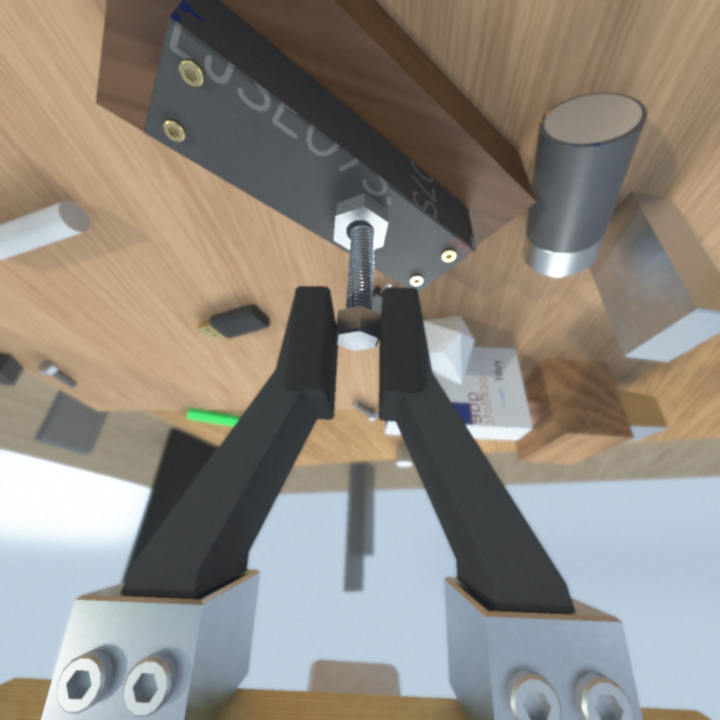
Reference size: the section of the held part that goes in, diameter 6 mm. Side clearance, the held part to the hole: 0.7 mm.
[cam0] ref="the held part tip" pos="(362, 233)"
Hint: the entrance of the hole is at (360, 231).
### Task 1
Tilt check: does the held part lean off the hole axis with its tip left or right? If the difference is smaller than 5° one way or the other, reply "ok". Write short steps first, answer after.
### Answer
Tip at (362, 233)
20 mm back along its center line: (359, 303)
If it were straight, that would be at (360, 295)
The difference has a component of 0.6 px left
At about 4.53 px/mm, that's 0.6 / 4.53 = 0.1 mm
Its tail end leans asin(0.1 / 20) = 0° that way
=> ok
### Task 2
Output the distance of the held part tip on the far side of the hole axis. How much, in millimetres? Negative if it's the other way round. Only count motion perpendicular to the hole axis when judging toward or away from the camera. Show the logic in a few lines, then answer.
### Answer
Tip at (362, 233), hole at (360, 231)
Gap along the axis ≈ 3.2 mm
Pushed straight in, it lands at (363, 224)
Its miss has a component of 7.1 px towards the camera
Scale that way ≈ 3.26 px/mm
Offset = 7.1 / 3.26 = 2.2 mm
=> -2.2
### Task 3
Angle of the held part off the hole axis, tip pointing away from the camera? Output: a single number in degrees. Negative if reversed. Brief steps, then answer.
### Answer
If it were straight, the held part would be seen about 40° from end-on
It's seen about 47° from end-on
Its tail end leans 47 - 40 = 7° away from the camera, so its tip points towards the camera
=> -7
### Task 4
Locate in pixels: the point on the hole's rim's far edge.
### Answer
(359, 243)
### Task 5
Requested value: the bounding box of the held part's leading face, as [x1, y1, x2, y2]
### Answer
[351, 224, 374, 241]
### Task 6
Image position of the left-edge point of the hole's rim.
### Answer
(345, 231)
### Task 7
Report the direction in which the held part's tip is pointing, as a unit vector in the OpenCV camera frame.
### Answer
[0.04, -0.92, 0.40]
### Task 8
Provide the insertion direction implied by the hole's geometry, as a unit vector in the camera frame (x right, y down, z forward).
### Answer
[0.03, -0.86, 0.51]
